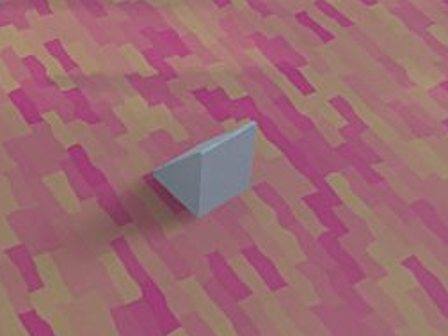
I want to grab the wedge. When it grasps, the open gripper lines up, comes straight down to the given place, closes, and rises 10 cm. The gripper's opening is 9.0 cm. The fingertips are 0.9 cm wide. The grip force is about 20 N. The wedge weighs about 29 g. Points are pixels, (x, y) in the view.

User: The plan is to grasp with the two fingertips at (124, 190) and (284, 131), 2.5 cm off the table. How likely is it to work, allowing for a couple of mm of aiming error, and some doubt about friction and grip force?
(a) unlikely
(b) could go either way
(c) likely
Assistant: c
